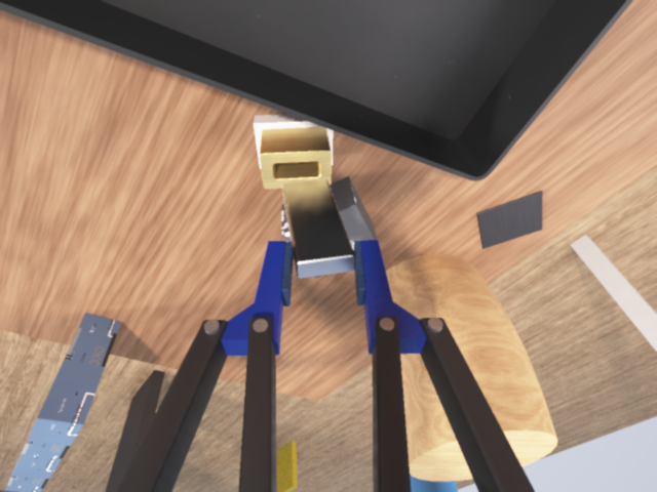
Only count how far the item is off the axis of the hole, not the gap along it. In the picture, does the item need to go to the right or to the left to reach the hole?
It needs to go to the left.

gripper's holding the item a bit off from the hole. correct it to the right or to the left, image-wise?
to the left

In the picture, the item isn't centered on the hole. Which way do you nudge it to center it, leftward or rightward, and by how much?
Leftward, 3.8 mm

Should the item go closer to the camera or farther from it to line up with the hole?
Closer

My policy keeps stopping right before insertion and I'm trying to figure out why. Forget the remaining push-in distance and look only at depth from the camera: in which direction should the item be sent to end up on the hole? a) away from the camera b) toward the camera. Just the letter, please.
b

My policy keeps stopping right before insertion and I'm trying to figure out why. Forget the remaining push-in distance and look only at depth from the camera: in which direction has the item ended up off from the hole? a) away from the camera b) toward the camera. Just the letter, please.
a

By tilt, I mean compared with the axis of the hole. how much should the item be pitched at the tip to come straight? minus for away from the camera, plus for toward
+3°

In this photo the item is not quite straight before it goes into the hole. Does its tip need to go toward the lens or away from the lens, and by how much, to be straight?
Toward the lens, 3°

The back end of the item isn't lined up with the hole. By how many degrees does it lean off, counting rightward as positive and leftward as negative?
+5°

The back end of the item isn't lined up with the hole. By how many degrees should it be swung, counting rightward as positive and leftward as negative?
-5°
